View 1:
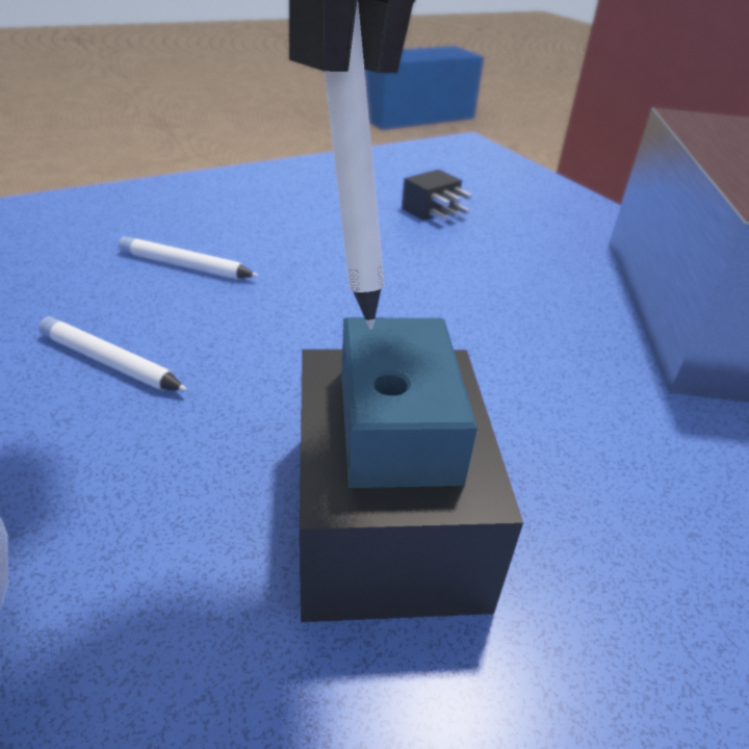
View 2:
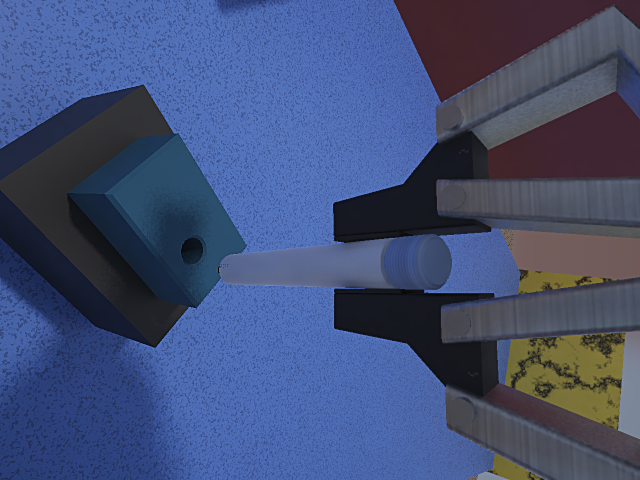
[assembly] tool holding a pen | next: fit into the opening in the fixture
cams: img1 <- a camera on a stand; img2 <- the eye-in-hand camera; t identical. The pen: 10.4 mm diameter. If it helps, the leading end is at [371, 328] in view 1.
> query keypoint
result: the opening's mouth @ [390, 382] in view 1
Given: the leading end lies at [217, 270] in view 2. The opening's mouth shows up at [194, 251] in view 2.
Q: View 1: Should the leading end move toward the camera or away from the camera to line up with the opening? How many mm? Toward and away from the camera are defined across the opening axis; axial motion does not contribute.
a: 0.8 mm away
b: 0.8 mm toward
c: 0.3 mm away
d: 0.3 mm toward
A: a

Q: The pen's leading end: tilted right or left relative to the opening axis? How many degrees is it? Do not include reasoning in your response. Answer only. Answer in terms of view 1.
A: right, 10°

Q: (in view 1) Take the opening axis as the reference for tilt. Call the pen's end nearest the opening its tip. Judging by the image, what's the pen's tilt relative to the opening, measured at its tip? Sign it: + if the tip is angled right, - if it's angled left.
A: 10°

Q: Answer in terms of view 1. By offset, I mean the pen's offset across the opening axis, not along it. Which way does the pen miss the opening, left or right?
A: left

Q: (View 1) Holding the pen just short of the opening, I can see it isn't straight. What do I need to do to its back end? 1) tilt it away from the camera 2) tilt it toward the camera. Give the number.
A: 2

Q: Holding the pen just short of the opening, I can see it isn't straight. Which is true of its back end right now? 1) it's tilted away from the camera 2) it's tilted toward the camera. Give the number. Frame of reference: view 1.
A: 1

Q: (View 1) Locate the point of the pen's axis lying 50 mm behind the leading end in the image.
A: [352, 152]

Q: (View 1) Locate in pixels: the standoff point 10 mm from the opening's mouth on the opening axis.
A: [393, 357]

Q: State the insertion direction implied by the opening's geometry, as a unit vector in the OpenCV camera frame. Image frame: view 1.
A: [-0.07, 0.79, 0.61]

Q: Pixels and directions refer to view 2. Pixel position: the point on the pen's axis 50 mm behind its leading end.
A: [295, 267]

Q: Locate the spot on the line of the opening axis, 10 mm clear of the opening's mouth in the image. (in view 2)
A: [210, 253]

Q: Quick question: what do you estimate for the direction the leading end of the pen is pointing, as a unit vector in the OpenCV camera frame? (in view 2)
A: [-0.61, 0.07, 0.79]

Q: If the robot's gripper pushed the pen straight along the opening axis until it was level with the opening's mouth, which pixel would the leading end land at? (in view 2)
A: [181, 264]

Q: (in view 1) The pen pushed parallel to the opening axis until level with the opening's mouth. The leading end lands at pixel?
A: [367, 382]
